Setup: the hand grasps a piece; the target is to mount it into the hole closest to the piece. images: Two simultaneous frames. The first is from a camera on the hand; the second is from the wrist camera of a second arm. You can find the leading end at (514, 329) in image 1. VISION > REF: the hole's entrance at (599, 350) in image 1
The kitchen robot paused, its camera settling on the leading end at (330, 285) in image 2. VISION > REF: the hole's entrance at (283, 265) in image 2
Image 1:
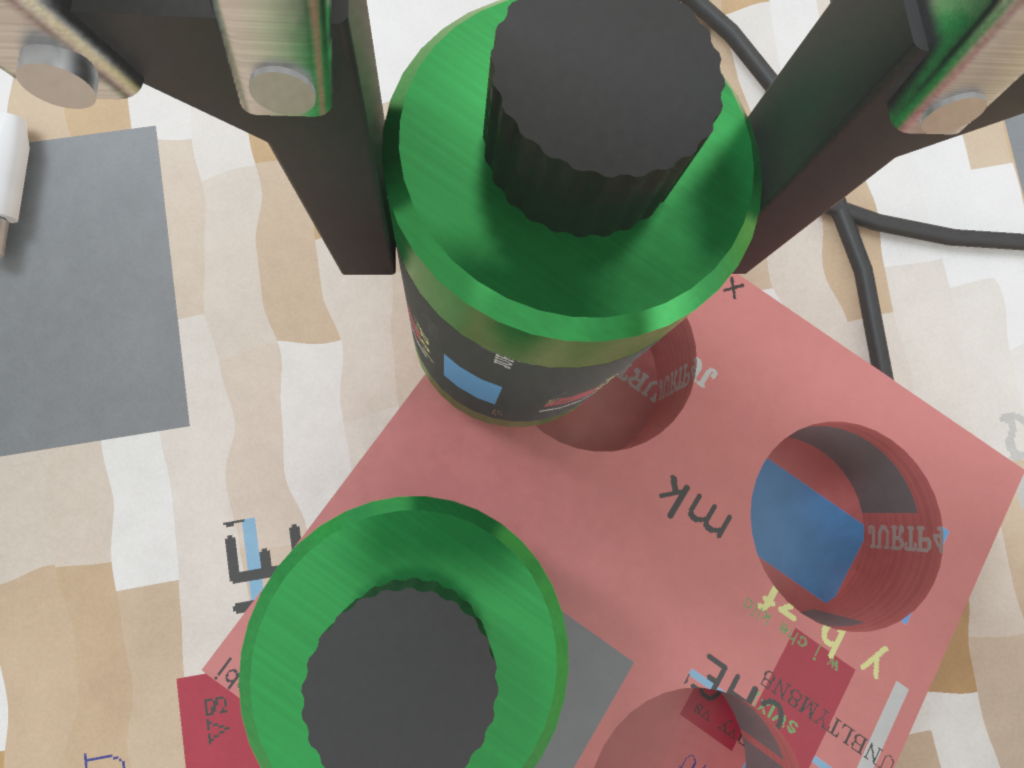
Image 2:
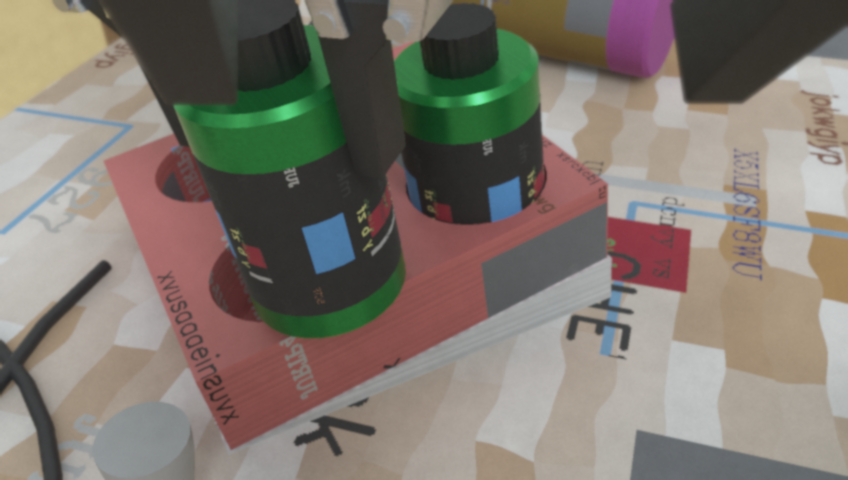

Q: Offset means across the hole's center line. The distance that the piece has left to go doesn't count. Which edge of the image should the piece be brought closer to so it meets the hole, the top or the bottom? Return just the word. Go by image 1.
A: bottom
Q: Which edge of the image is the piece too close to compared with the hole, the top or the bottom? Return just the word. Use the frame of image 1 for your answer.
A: top
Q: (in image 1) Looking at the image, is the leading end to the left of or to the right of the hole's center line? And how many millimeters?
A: left, 19.3 mm
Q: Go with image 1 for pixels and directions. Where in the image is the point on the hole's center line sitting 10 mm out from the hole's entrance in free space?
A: (611, 338)
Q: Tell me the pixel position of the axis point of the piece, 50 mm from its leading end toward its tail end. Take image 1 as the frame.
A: (552, 225)
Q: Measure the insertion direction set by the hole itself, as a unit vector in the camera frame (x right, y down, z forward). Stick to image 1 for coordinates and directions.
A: [-0.11, 0.21, 0.97]
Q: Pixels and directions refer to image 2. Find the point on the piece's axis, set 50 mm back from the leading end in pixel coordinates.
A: (285, 137)
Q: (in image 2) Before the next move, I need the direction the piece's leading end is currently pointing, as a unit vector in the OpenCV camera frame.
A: [0.14, 0.75, 0.65]
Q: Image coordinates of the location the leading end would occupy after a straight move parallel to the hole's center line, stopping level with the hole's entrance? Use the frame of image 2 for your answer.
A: (332, 289)
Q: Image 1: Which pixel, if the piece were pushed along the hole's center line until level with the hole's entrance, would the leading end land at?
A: (513, 332)
